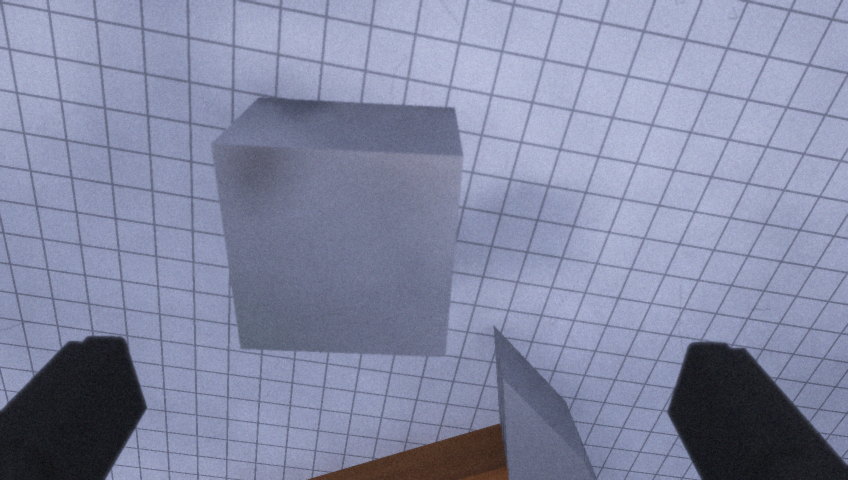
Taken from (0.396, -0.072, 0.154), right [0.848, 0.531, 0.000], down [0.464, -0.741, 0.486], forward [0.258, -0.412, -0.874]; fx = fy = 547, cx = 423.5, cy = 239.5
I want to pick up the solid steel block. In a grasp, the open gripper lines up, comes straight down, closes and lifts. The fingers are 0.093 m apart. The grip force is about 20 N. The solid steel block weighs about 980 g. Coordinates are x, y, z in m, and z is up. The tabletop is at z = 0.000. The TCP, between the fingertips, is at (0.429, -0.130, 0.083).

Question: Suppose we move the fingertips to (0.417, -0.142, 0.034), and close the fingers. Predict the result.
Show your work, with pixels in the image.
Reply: Open fingertips: (165, 247) and (531, 251)
Their height above the table: 0.034 m
Way in: clear.
The fingers overlap it by 0.006 m from their tips.
Width at the pads: 0.055 m
Once gripped, the pads press on it head-on.
Weight: about 980 g
Center of mass: (350, 225), 0.001 m horizontally from the middle of where it's gripped
The pads can hold that.
Answer: It's held firmly, and lifts cleanly.

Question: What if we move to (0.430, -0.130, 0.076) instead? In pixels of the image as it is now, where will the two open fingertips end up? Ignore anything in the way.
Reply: (158, 348) and (663, 353)

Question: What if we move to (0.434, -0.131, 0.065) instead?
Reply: (203, 322) and (656, 327)

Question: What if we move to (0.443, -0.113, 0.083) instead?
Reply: (256, 340) and (814, 346)

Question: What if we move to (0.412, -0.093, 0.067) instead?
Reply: (153, 113) and (728, 120)

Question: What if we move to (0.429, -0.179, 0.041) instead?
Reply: (152, 379) and (488, 382)
